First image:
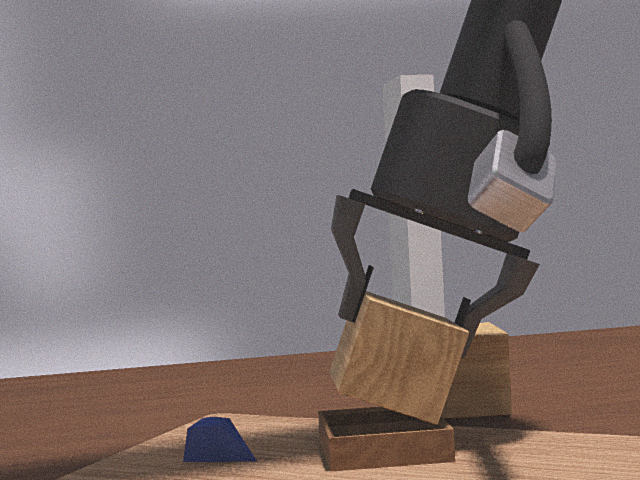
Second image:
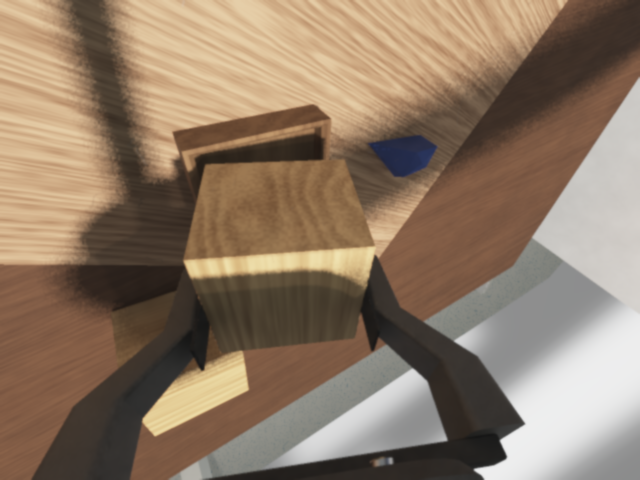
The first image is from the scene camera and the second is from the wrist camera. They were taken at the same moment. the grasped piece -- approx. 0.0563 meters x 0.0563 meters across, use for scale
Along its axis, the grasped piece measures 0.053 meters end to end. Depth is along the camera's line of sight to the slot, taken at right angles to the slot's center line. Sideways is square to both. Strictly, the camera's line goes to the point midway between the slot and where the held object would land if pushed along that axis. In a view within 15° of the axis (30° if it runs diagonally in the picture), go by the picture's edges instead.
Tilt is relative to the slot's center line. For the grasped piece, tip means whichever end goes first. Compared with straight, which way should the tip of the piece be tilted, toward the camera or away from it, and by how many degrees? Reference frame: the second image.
Toward the camera, 10°
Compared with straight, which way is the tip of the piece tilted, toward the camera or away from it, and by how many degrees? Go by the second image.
Away from the camera, 10°
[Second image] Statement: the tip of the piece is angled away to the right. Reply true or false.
true
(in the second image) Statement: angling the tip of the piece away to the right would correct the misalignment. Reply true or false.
false
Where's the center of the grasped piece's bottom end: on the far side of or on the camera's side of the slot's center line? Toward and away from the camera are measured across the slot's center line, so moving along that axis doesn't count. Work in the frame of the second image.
far side
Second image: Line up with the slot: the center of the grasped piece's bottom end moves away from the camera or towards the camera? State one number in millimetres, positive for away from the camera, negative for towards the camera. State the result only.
-1.7
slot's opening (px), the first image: [381, 419]
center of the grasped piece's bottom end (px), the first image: [380, 397]
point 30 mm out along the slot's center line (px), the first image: [379, 366]
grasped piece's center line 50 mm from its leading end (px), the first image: [409, 313]
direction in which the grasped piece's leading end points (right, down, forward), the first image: [-0.32, 0.95, 0.02]
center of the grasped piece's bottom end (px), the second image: [280, 214]
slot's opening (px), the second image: [270, 196]
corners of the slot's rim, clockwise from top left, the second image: [194, 158], [323, 128], [319, 222], [222, 256]
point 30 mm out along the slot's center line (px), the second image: [297, 235]
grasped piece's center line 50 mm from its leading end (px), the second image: [286, 302]
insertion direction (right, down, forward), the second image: [-0.49, -0.64, 0.59]
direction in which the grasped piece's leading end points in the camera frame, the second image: [-0.14, -0.70, 0.70]
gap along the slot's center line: 12.2 mm
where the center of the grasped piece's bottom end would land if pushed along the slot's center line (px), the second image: [270, 199]
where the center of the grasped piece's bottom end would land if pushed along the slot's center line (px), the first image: [381, 418]
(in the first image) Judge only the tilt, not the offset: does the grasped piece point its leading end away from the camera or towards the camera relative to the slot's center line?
towards
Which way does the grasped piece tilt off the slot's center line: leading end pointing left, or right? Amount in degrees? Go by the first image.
left, 22°
